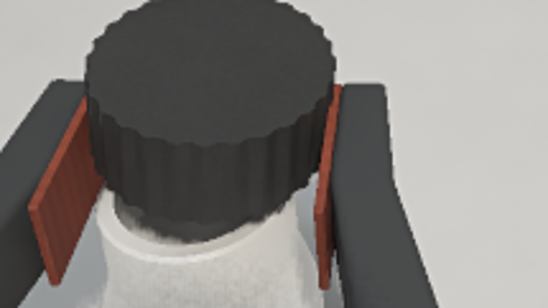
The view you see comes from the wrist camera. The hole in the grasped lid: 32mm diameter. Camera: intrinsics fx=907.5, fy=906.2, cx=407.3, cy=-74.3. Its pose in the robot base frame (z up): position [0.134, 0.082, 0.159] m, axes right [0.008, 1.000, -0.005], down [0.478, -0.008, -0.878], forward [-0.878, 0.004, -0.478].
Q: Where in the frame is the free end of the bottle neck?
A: (195, 183)
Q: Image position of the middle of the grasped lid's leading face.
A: (213, 132)
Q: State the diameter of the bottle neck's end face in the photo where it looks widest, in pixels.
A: 193 px
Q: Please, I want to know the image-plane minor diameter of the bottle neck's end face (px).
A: 130 px
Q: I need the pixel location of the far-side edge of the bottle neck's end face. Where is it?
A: (187, 124)
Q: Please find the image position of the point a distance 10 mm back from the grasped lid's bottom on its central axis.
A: (213, 83)
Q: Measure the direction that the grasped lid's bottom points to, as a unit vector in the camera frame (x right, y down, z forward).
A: [-0.10, 0.86, 0.50]
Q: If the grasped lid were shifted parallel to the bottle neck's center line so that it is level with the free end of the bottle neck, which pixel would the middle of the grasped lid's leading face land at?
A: (220, 182)
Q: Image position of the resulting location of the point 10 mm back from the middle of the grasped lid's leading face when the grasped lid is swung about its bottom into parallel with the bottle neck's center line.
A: (206, 81)
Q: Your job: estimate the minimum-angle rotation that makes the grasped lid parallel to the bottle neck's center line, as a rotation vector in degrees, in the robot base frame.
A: [6, -2, 0]
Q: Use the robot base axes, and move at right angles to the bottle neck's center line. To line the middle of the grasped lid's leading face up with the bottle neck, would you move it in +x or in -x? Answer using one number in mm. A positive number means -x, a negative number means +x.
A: 0
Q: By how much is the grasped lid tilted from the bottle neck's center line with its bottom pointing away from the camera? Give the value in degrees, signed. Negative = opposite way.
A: 3.3
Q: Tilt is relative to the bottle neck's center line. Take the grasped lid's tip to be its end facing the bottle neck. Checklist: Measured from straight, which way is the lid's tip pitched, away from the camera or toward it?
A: The tip is pitched 3.3° away from the camera.
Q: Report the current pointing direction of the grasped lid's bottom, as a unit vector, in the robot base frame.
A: [-0.03, -0.11, -0.99]
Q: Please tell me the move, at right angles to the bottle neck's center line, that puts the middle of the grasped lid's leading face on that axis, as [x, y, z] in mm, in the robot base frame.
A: [0.1, -4.1, 0.0]
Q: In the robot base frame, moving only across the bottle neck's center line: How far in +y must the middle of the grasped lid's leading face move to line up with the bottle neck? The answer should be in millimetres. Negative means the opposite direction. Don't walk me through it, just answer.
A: -4
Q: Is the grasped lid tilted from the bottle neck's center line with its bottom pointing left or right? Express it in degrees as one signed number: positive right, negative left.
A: -5.6
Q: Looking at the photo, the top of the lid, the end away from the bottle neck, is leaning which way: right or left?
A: right
